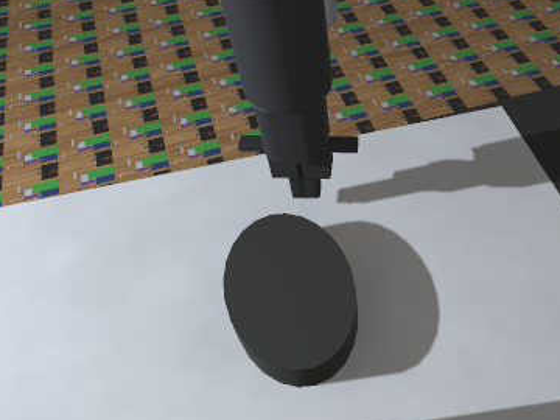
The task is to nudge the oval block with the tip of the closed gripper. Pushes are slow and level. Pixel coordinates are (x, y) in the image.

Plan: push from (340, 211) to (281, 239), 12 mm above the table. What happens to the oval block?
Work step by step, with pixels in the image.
In the image, it goes mostly left.
The center of mass is at (291, 294).
The push's line passes above the center of mass.
Pushing left, above the center of mass, turns it counterclockwise.
Answer: It slides, and turns counterclockwise by about 25° (seen from above).
